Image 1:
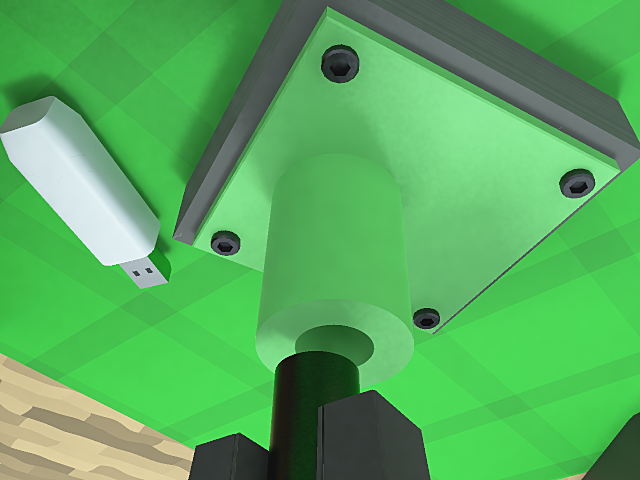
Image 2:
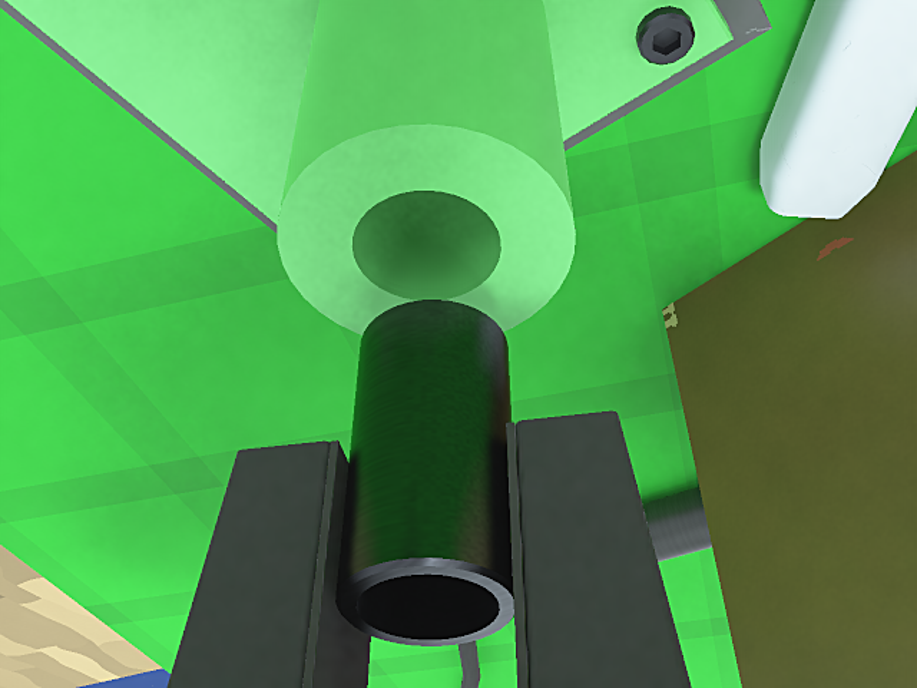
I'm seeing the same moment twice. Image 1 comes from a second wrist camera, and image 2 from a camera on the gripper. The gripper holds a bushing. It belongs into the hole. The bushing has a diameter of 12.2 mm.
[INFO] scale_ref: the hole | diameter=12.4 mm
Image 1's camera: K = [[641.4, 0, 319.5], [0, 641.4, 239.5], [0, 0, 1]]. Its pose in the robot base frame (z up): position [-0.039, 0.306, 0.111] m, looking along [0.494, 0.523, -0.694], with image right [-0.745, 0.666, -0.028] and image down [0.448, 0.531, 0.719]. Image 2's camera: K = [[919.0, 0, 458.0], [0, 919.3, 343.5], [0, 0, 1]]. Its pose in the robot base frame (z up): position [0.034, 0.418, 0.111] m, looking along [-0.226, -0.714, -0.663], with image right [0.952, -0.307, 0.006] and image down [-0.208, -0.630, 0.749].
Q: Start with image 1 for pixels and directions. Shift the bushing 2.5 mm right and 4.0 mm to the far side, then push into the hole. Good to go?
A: Yes. It's already straight, so go ahead.
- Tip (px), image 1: (317, 374)
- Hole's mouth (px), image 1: (334, 348)
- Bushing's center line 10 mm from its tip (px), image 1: (315, 440)
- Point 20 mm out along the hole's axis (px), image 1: (332, 473)
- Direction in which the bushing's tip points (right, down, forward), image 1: [0.02, -0.72, 0.69]
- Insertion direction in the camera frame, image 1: [0.03, -0.72, 0.69]
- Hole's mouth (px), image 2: (426, 249)
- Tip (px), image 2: (434, 351)
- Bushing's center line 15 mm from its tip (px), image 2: (430, 509)
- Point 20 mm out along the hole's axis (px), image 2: (421, 446)
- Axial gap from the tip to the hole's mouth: 7.3 mm
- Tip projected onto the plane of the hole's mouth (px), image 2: (435, 288)
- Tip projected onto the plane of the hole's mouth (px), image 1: (318, 333)
